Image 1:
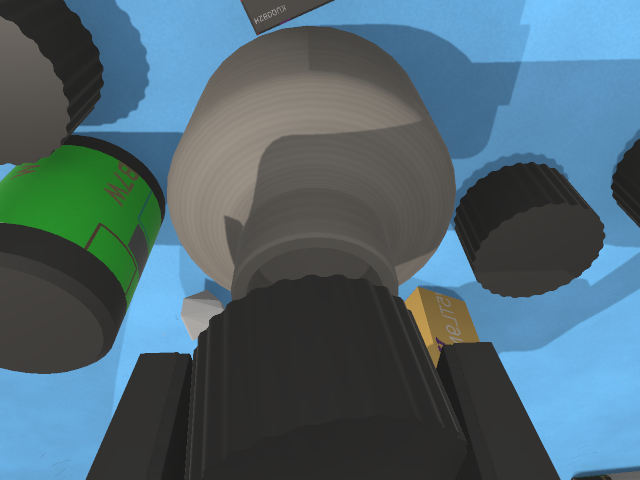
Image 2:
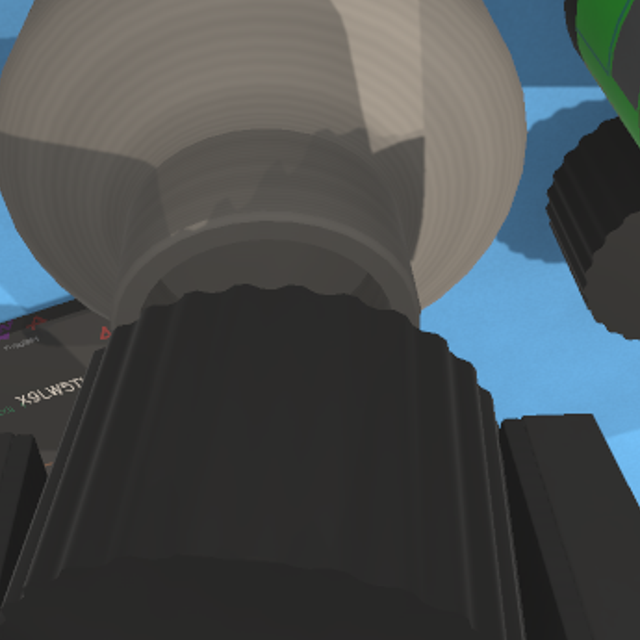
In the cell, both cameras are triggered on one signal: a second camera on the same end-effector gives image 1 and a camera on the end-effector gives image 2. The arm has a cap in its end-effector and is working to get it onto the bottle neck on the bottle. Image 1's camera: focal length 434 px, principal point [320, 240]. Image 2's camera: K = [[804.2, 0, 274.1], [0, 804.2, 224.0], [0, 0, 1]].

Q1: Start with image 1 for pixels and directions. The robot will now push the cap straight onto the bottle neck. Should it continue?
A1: No. Swing the cap's back end 8 deg left, pivoting on its leading end. Move the cap 1.5 mm right. Then guide it straight on.
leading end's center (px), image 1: [308, 354]
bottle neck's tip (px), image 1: [315, 299]
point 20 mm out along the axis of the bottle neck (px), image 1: [318, 395]
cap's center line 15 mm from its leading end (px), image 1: [323, 441]
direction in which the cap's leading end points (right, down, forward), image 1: [-0.16, -0.63, 0.76]
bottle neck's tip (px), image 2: [266, 335]
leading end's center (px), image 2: [285, 431]
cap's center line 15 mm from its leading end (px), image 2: [267, 595]
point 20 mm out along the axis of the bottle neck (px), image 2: [271, 514]
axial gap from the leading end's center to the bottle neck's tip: 12.1 mm
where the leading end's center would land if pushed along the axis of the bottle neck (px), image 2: [280, 332]
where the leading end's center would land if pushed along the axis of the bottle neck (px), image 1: [307, 300]
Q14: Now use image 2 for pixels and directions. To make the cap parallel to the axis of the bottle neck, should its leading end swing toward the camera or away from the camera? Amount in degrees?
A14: 0 deg
